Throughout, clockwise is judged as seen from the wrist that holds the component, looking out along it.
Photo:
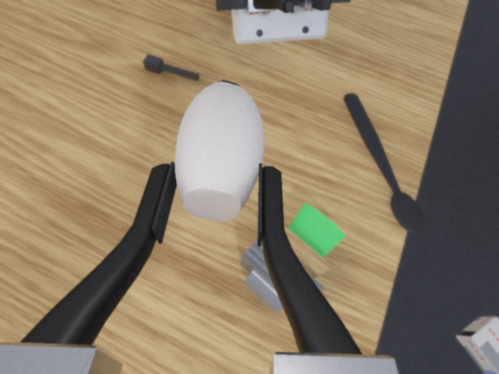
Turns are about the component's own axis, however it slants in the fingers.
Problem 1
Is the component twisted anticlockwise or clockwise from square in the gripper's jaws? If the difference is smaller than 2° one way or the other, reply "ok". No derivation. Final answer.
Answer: clockwise

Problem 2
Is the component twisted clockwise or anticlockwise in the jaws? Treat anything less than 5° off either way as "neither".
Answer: clockwise
